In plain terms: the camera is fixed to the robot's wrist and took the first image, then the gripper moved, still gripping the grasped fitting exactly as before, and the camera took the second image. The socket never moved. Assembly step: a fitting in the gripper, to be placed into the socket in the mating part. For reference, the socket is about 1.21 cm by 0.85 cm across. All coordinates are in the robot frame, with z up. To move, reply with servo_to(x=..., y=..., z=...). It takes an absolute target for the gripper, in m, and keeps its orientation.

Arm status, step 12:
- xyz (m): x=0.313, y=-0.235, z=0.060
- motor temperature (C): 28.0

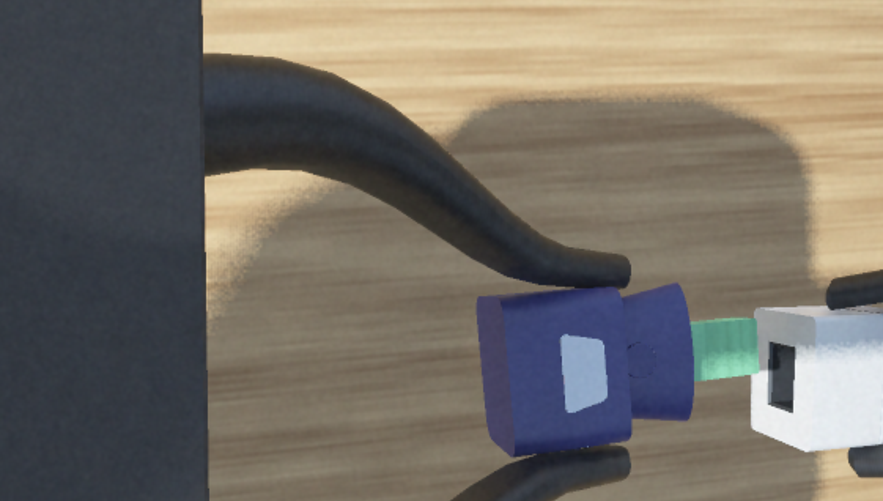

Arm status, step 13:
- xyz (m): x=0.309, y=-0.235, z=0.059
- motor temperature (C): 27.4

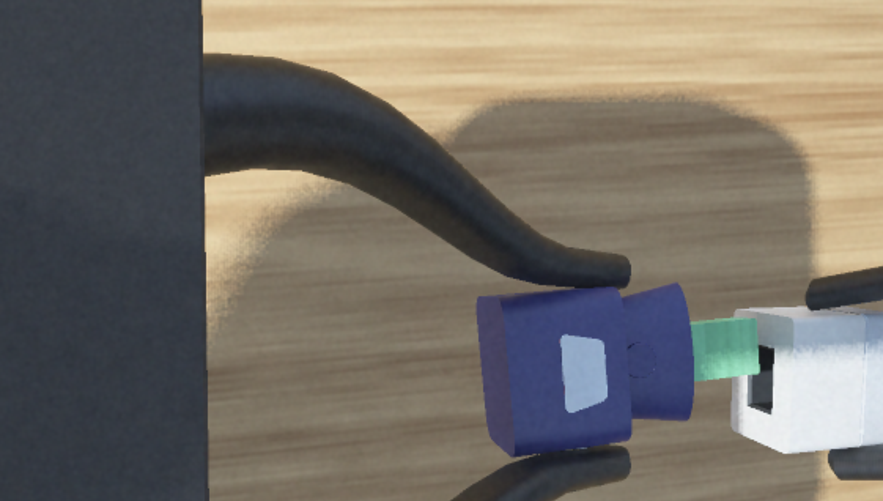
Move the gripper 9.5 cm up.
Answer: servo_to(x=0.309, y=-0.235, z=0.154)
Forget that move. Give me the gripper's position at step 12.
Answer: x=0.313, y=-0.235, z=0.060
